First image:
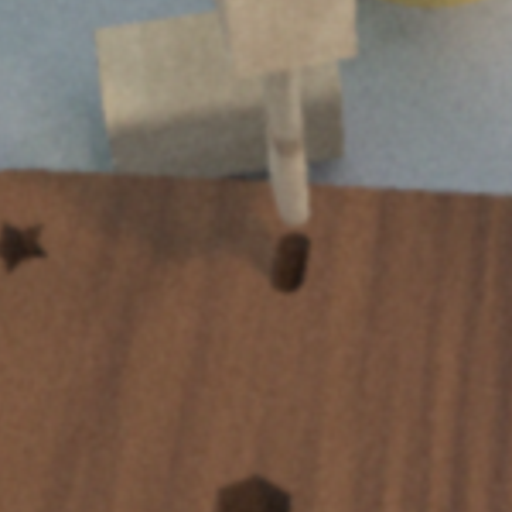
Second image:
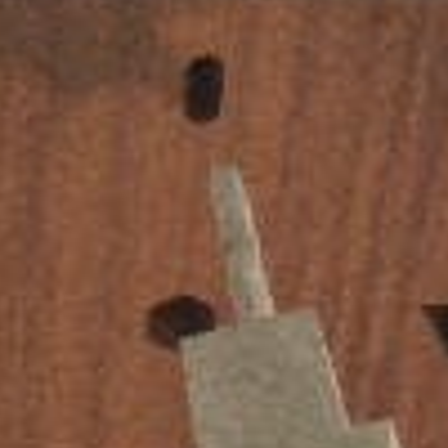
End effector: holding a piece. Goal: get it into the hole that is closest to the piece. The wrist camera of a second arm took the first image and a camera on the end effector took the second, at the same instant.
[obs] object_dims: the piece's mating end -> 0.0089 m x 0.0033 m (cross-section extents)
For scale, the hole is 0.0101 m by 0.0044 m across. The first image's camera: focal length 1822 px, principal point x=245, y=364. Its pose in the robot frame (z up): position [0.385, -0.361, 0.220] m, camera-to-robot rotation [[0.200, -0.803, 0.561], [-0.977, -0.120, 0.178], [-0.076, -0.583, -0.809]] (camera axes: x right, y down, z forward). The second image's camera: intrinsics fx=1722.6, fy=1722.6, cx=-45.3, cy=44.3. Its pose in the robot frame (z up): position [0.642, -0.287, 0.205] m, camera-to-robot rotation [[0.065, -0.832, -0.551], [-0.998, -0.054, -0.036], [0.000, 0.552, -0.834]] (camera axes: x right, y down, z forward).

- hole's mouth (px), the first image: x=290, y=261
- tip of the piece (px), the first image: x=289, y=198
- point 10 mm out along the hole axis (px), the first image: x=285, y=210
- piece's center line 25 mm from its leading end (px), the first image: x=277, y=47
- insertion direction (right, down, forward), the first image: [0.08, 0.58, 0.81]
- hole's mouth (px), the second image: x=204, y=90
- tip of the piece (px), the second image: x=229, y=191
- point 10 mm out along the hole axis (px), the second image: x=214, y=140
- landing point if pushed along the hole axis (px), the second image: x=211, y=109
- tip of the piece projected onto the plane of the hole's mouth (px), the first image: x=296, y=280
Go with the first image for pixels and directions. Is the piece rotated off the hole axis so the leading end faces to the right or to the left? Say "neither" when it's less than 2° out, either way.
neither
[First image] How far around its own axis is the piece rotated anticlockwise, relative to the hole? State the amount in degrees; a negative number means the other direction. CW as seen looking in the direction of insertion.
19
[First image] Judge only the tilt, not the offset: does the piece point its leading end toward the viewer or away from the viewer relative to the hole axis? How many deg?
0°
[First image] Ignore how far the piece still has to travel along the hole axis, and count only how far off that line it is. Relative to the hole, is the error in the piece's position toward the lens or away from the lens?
Toward the lens
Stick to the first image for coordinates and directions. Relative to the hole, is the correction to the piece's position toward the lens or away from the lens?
Away from the lens
